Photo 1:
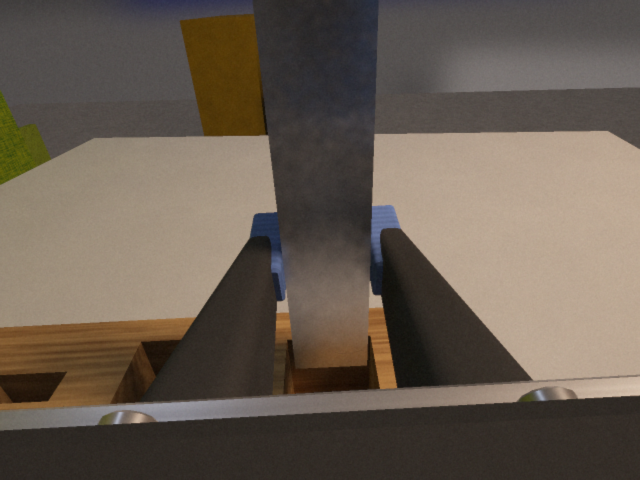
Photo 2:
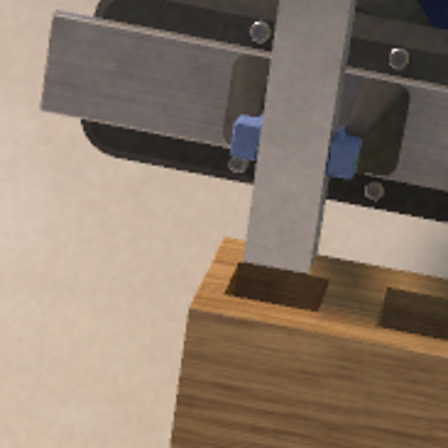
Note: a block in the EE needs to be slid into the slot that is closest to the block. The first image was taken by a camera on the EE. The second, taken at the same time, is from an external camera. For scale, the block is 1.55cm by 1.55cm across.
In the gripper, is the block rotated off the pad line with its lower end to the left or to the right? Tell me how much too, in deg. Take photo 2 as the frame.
Right, 1°

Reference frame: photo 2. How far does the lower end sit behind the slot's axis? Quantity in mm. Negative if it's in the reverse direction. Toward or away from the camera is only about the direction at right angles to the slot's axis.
-2.2

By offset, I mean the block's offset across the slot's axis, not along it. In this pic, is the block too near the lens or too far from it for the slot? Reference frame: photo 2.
Too near
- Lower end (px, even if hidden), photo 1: (329, 342)
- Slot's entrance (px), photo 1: (330, 372)
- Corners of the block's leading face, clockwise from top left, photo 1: (300, 321), (357, 319), (363, 365), (298, 368)
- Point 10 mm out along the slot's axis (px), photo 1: (328, 342)
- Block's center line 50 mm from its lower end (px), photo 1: (320, 129)
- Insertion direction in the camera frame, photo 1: [0.05, 0.85, 0.53]
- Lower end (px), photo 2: (280, 258)
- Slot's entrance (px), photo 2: (277, 286)
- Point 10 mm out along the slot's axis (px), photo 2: (283, 247)
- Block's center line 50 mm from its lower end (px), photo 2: (310, 50)
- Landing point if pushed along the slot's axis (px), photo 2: (275, 289)
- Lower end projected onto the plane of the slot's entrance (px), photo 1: (331, 364)

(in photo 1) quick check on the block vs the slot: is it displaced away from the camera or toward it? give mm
away from the camera, 2.2 mm

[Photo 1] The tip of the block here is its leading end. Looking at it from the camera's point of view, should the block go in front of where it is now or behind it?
front

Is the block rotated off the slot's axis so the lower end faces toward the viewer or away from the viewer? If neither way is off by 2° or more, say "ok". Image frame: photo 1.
ok
